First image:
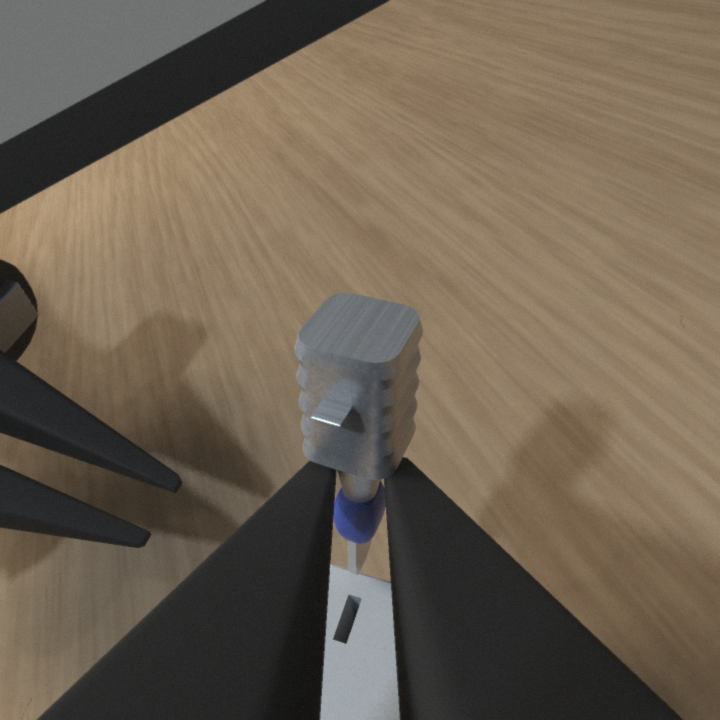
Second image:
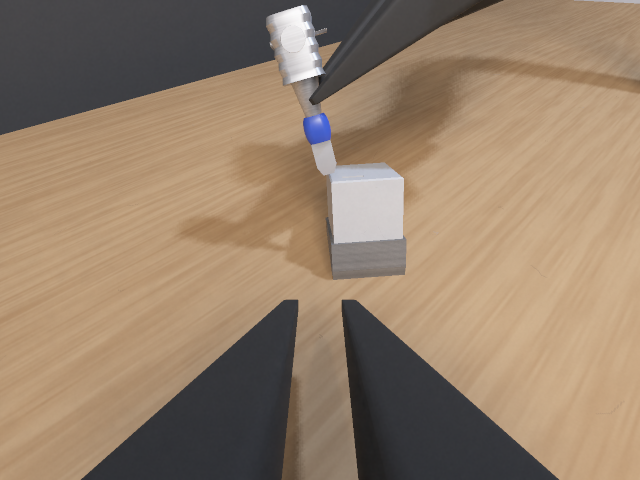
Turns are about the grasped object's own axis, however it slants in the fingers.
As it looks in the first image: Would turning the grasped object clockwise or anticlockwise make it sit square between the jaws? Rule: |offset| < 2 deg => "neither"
Anticlockwise
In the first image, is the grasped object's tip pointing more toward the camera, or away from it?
Away
